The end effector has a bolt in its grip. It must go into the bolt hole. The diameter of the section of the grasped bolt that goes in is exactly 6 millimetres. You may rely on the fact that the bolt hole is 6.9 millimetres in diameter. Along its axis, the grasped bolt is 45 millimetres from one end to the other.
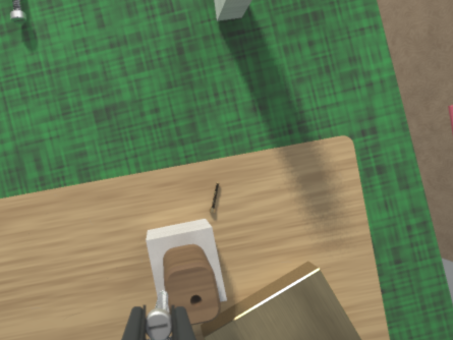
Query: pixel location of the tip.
[163, 295]
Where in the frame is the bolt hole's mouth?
[196, 300]
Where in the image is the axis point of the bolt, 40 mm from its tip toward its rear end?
[159, 322]
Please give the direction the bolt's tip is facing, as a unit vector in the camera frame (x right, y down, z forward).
[0.06, 0.16, 0.99]
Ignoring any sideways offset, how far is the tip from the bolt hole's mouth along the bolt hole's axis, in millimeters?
7.1 mm
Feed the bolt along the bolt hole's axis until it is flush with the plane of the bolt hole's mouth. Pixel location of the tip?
[162, 290]
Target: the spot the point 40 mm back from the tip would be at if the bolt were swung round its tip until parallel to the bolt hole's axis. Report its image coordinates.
[164, 338]
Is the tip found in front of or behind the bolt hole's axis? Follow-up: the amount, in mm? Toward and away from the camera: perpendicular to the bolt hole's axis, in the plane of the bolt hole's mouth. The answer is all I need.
In front, 8.8 mm
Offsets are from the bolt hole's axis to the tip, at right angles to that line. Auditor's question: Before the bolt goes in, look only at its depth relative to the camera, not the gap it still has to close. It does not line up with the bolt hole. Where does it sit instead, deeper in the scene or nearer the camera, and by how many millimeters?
Nearer the camera, 8.8 mm
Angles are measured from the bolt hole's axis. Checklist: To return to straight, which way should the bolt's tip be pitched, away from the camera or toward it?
The tip should be pitched 10° toward the camera.
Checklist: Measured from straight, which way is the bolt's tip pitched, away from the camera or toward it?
The tip is pitched 10° away from the camera.
